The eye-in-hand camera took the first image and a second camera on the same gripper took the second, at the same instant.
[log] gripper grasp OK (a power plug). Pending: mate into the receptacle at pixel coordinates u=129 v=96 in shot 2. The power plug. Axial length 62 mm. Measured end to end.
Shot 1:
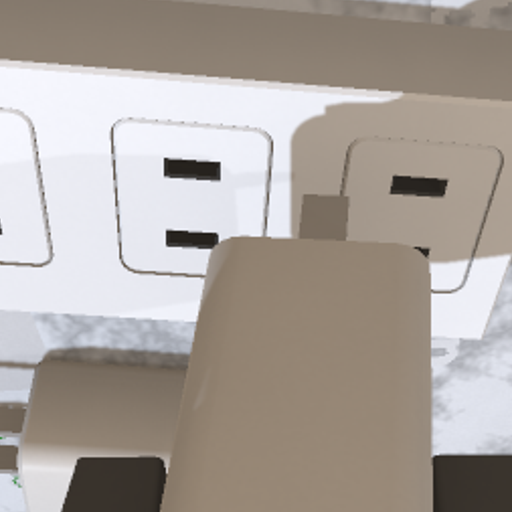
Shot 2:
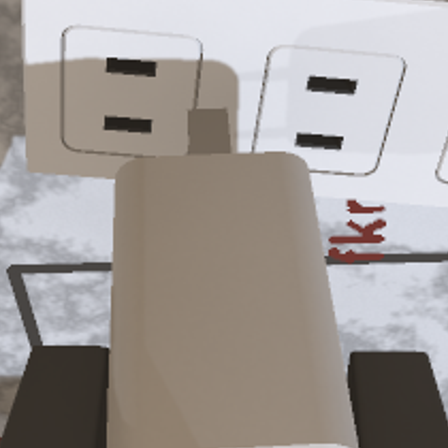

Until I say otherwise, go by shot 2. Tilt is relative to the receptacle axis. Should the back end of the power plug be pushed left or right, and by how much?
Left, 5°
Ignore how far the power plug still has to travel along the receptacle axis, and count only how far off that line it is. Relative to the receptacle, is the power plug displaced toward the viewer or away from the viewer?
Away from the viewer
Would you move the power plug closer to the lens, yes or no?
Yes
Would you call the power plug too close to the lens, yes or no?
No
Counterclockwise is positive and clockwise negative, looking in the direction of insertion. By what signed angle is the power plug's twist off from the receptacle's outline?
+6°
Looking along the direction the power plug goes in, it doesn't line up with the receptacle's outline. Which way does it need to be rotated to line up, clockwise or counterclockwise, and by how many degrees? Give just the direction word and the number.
clockwise 6
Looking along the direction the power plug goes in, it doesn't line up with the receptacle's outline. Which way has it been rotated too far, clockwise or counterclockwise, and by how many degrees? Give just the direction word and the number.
counterclockwise 6
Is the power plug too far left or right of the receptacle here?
right
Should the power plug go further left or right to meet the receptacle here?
left
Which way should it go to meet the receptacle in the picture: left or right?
Left
